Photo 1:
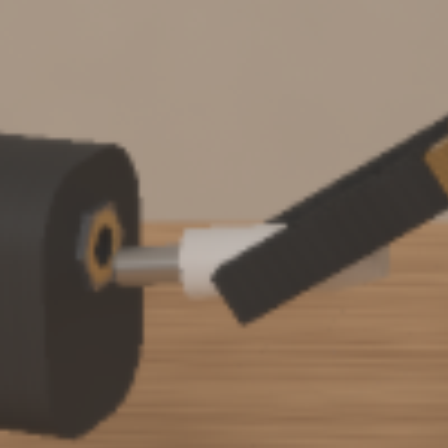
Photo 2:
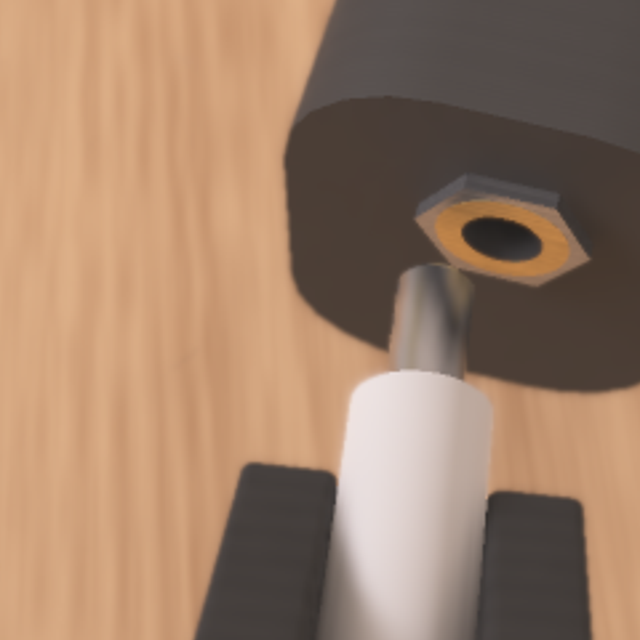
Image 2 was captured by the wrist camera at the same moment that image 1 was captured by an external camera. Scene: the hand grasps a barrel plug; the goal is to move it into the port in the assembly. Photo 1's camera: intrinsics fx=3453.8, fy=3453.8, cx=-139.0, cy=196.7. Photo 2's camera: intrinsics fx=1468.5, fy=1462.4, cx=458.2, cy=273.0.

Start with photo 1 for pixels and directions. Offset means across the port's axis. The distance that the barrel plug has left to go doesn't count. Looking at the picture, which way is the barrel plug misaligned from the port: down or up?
Down
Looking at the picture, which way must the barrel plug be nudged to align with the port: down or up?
Up
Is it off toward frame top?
No
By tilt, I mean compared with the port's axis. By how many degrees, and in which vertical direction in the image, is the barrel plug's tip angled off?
8.8° down
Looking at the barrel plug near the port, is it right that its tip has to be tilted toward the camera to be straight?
No
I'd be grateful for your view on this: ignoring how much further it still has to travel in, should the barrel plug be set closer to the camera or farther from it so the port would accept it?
farther
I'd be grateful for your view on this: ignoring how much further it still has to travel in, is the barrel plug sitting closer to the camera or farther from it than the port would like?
closer
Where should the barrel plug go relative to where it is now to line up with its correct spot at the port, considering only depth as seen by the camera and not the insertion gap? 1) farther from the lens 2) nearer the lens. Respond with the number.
1
